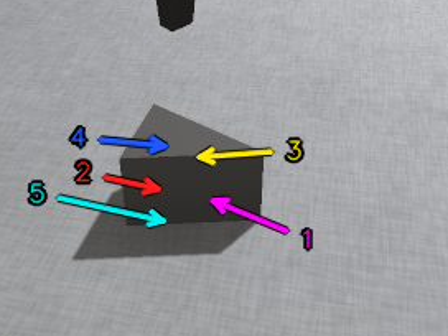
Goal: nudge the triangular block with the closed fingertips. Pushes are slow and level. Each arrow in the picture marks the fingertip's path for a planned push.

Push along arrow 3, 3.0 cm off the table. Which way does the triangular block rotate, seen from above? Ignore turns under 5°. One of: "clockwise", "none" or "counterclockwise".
clockwise
